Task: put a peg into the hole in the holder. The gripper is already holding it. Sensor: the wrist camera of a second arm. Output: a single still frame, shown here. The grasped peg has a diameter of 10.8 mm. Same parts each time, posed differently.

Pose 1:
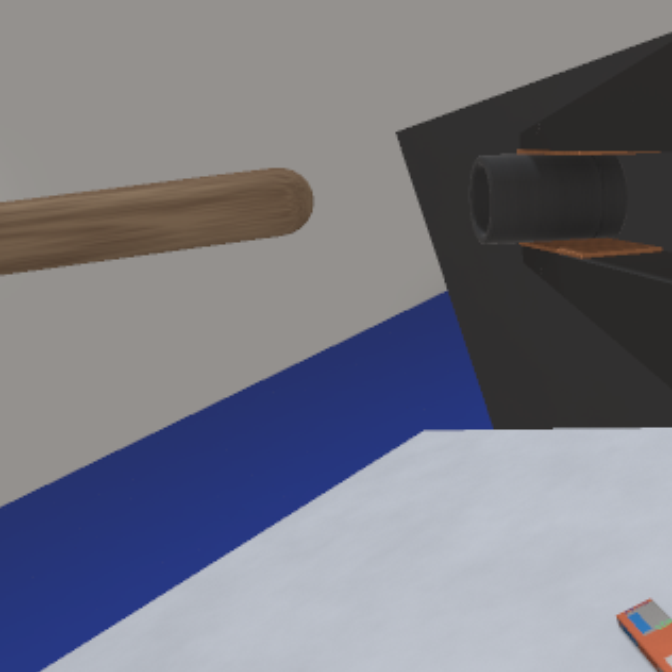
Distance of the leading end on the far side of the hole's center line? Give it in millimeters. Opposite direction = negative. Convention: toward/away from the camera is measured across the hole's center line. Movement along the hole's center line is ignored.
-0.3
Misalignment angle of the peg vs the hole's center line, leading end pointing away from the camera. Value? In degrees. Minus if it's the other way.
-8
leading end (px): (313, 197)
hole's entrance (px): (479, 200)
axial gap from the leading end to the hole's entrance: 27.3 mm

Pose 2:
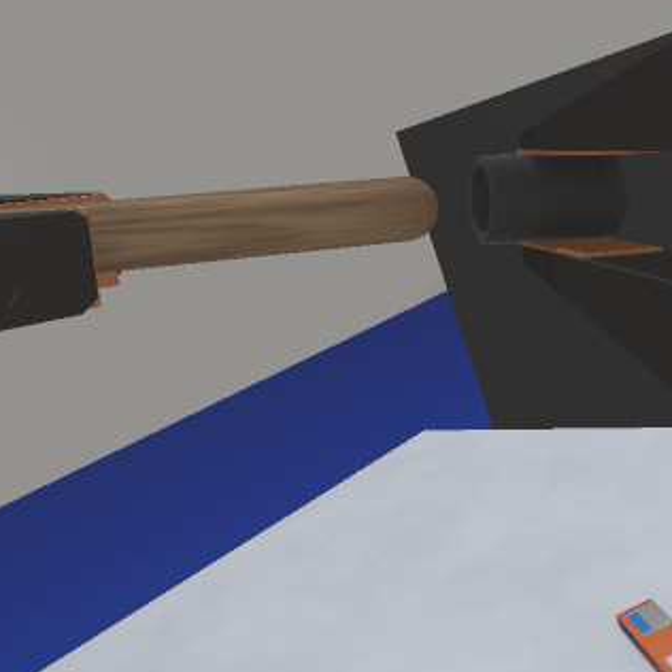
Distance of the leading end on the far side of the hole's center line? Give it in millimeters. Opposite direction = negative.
2.4
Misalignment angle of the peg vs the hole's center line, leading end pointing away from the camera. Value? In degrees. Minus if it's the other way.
-1
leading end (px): (436, 205)
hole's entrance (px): (479, 200)
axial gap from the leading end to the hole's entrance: 6.9 mm

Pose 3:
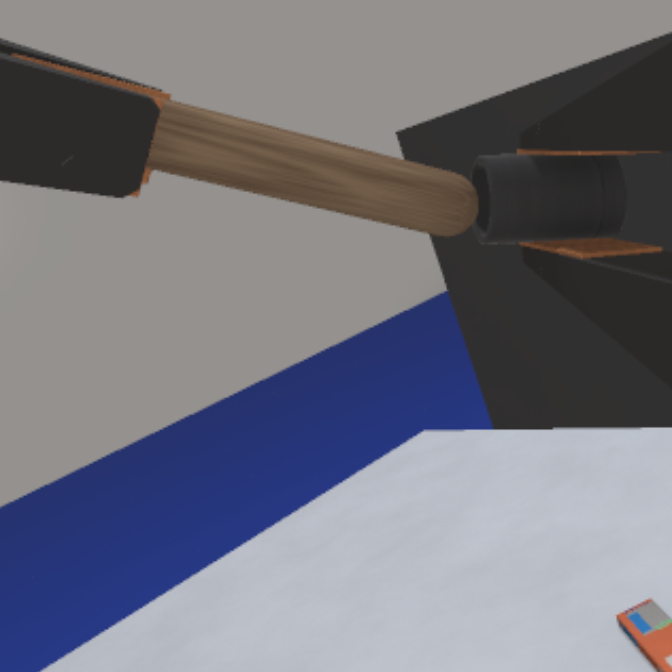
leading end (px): (476, 211)
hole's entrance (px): (479, 200)
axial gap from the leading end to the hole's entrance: 0.7 mm

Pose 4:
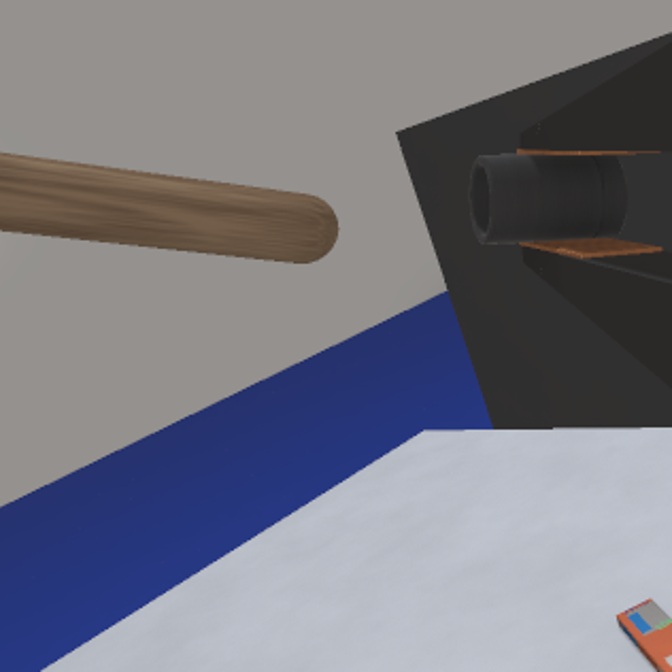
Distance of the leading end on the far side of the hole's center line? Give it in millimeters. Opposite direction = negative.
-2.7
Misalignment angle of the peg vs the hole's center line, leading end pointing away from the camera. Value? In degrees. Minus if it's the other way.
3
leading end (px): (337, 232)
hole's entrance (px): (479, 200)
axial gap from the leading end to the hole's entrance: 24.1 mm

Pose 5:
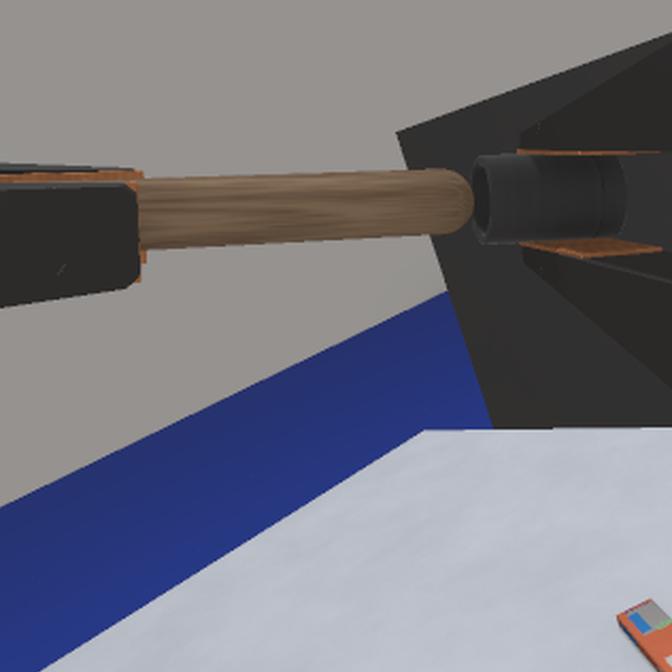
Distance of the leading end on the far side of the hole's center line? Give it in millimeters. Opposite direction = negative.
0.0
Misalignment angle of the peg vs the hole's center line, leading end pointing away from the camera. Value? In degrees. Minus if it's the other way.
0
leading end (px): (472, 200)
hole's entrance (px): (479, 200)
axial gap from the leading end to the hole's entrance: 1.3 mm

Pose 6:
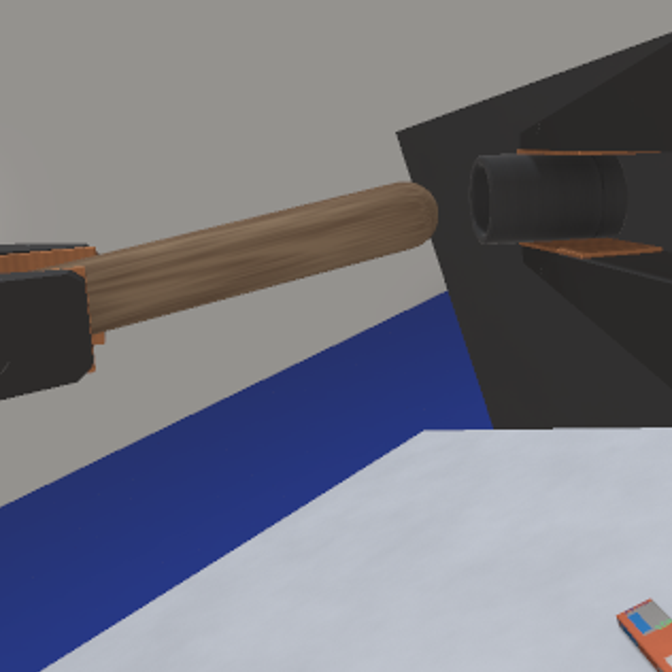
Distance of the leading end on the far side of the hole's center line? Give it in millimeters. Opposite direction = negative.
-4.6
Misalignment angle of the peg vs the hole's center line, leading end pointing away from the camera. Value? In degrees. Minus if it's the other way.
1
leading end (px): (436, 207)
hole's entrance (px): (479, 200)
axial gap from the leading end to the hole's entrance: 8.5 mm
